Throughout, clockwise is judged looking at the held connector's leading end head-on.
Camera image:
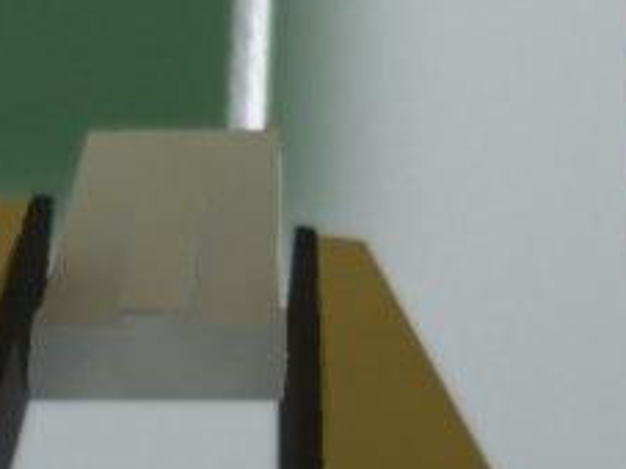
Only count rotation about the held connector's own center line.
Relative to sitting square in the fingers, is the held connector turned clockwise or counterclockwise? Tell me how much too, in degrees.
Clockwise, 8°
